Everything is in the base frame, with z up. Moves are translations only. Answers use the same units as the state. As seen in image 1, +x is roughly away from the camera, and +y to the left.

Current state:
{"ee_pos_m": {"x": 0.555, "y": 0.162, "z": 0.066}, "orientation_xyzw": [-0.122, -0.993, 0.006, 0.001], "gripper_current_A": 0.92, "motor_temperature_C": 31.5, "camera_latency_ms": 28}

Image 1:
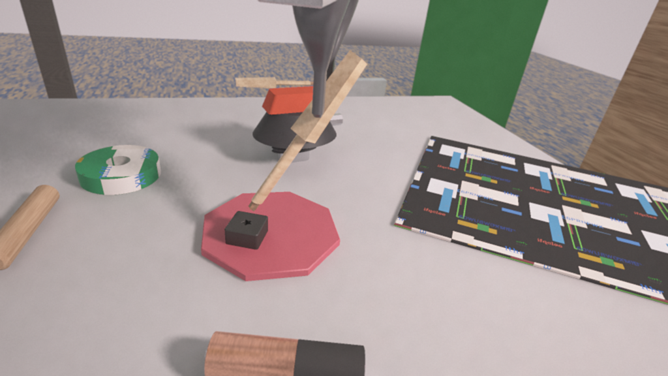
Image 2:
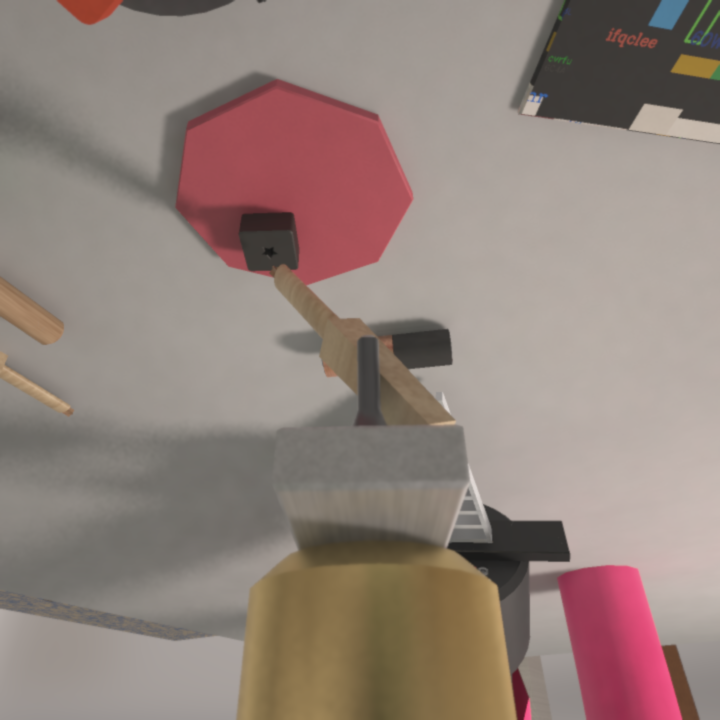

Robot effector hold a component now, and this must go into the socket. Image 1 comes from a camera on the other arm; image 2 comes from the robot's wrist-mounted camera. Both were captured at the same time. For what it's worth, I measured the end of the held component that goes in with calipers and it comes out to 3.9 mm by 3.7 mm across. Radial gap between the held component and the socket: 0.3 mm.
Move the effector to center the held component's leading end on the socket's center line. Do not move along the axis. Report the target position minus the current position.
{"x": 0.000, "y": 0.002, "z": 0.000}
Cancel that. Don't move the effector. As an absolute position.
{"x": 0.555, "y": 0.162, "z": 0.066}
